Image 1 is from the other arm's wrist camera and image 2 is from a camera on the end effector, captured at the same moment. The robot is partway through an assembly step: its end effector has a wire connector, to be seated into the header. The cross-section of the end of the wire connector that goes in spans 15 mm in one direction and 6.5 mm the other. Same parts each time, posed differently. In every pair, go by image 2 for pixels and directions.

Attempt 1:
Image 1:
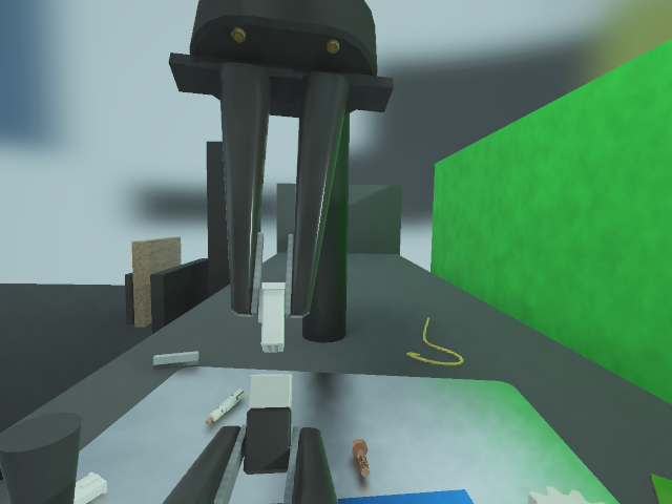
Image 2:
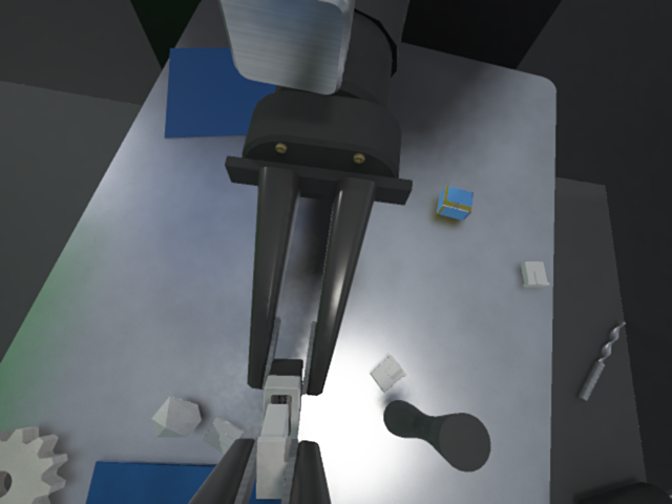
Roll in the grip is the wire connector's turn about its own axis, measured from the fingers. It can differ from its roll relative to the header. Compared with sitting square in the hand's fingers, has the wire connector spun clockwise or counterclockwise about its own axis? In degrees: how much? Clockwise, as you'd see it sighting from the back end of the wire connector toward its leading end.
0 degrees
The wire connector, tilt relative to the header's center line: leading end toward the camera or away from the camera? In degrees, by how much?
Toward, 2 degrees
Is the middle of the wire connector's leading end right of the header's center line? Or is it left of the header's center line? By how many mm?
Left, 0.3 mm
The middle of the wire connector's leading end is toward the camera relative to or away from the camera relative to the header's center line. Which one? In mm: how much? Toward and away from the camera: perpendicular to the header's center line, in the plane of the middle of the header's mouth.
Toward, 1.7 mm
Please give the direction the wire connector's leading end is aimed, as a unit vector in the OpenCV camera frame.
[-0.06, -0.15, 0.99]
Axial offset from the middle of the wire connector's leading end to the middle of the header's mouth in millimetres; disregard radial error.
7.9 mm

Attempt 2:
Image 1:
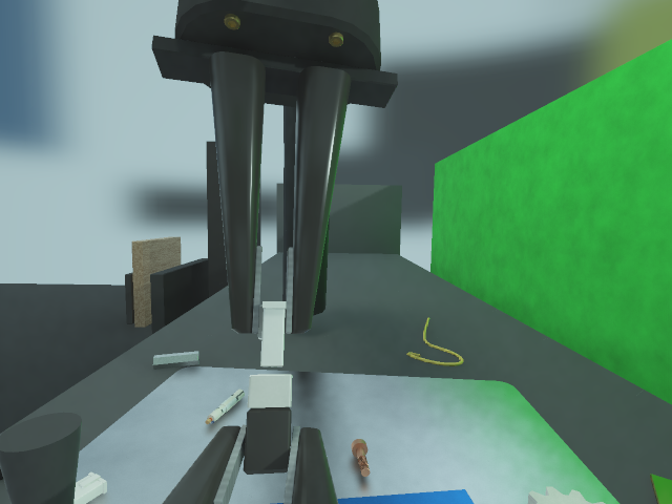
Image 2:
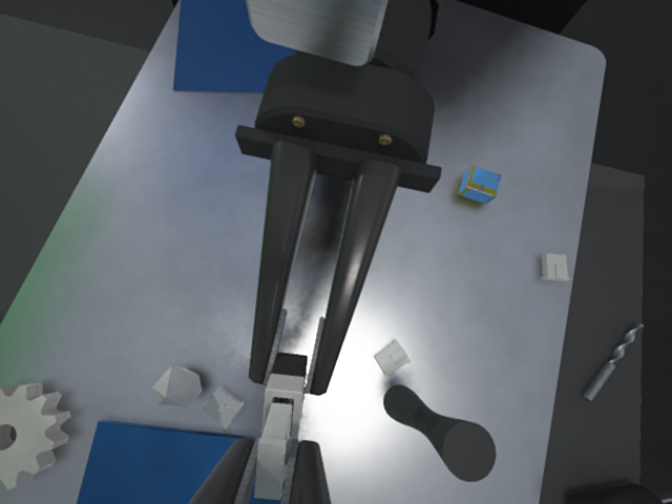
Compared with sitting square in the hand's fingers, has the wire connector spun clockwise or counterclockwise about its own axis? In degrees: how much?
Clockwise, 3 degrees
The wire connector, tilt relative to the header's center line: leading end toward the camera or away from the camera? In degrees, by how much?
Away, 3 degrees
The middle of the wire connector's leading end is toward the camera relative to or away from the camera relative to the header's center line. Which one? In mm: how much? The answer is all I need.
0.0 mm
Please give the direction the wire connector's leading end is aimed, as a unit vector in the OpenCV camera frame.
[0.00, -0.19, 0.98]
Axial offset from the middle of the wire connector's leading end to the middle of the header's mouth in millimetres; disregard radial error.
2.7 mm

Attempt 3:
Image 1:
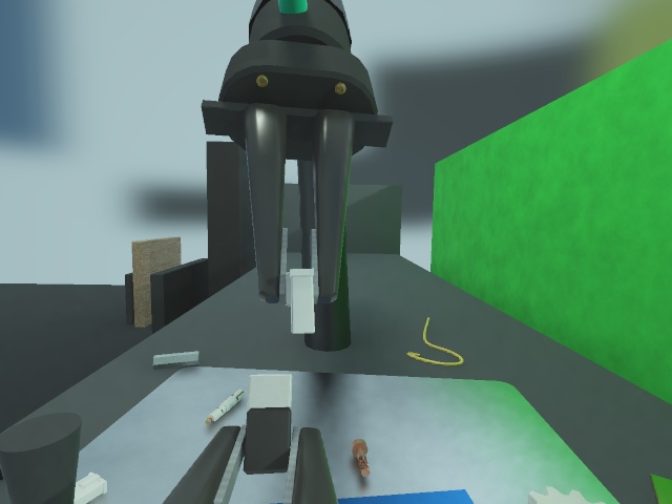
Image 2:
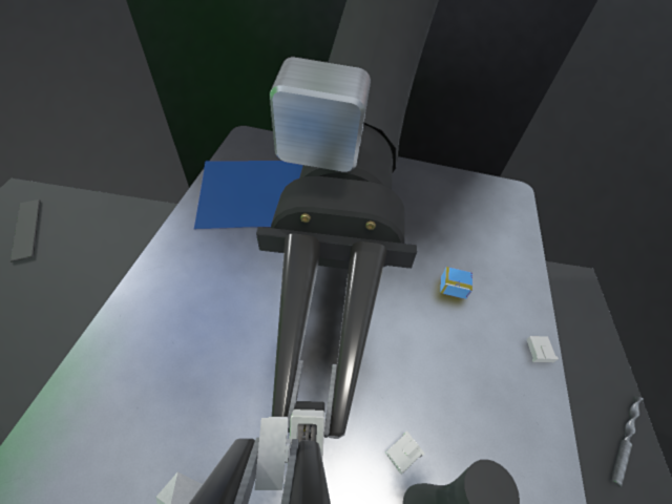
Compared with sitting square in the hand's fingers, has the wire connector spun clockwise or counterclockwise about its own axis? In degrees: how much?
0 degrees
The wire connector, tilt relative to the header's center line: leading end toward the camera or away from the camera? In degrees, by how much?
Away, 11 degrees
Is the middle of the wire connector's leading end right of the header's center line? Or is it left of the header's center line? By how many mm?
Left, 9.7 mm
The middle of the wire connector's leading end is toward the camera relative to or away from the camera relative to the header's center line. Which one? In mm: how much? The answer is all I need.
Toward, 2.9 mm
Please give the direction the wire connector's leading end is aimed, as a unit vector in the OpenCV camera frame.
[-0.09, 0.36, 0.93]
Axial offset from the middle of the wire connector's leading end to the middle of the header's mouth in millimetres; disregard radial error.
12.2 mm
